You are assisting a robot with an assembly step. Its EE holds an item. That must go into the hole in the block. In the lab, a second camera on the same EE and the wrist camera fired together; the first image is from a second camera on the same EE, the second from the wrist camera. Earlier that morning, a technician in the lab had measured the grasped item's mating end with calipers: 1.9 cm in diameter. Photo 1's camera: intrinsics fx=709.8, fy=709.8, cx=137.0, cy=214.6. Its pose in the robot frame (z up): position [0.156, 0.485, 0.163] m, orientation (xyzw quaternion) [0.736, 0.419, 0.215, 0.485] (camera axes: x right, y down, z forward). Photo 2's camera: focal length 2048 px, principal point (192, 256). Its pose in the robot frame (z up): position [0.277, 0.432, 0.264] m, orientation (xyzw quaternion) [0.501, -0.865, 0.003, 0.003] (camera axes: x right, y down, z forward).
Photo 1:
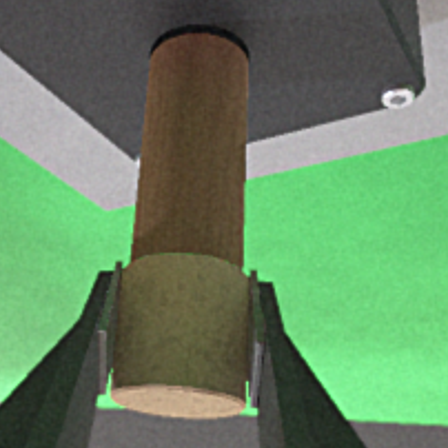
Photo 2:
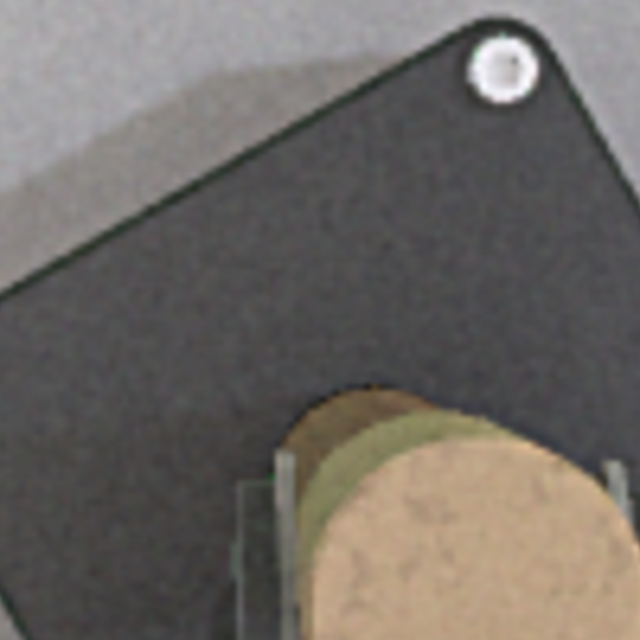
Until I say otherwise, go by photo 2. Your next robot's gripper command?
It's lined up and straight, so push it straight in.
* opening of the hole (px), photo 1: (199, 58)
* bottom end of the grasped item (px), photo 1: (199, 58)
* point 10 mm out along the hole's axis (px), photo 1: (196, 100)
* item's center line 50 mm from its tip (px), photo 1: (183, 303)
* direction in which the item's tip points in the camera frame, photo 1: [0.09, -0.90, 0.44]
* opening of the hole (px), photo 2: (373, 489)
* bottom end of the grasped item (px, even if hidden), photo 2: (373, 489)
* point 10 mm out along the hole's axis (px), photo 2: (384, 502)
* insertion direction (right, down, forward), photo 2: [-0.01, 0.00, 1.00]
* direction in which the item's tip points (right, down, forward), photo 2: [-0.01, 0.00, 1.00]
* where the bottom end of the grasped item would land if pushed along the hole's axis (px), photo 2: (373, 489)
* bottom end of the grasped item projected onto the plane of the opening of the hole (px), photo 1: (199, 58)
